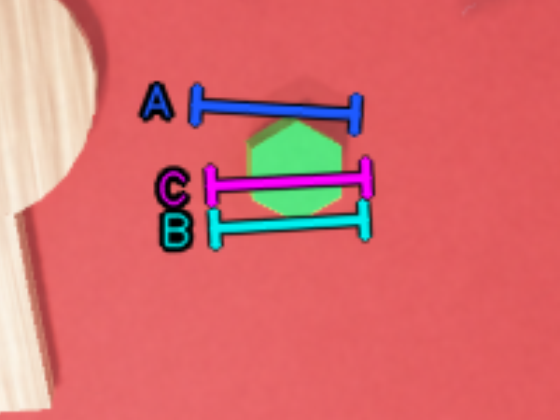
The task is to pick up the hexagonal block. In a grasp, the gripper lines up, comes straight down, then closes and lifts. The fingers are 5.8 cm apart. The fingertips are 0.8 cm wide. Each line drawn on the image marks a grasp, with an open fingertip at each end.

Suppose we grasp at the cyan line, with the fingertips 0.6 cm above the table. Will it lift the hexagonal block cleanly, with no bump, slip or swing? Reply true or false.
false
